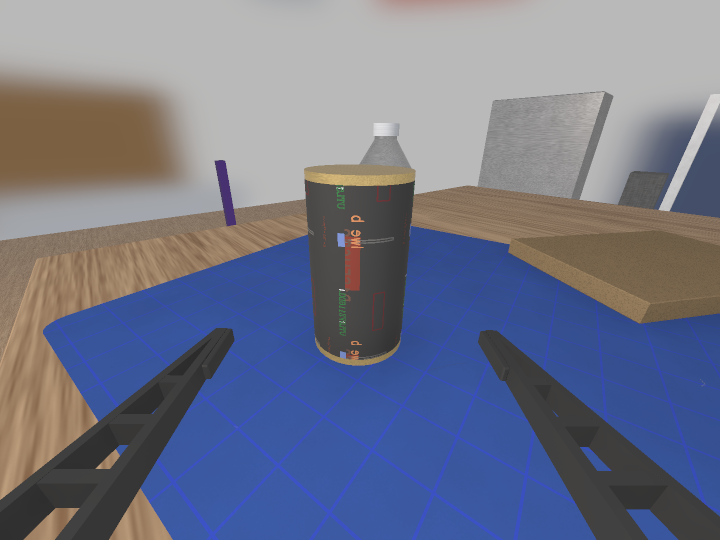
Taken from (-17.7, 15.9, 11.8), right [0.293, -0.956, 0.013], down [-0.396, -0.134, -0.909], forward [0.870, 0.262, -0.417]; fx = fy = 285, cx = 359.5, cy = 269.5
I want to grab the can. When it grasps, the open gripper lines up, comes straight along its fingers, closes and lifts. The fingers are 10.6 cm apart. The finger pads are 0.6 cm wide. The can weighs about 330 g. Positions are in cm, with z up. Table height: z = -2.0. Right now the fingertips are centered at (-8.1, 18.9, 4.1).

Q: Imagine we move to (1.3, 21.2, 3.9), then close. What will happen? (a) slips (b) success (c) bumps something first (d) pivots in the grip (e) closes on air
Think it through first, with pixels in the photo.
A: Open fingertips: (293, 255) and (435, 257)
Their height above the table: 5.9 cm
Way in: clear.
The fingers overlap it by 5.0 cm from their tips.
Width at the pads: 6.5 cm
Once gripped, the pads press on it head-on.
Weight: about 330 g
Center of mass: (358, 262)
The pads can hold that.
Answer: b
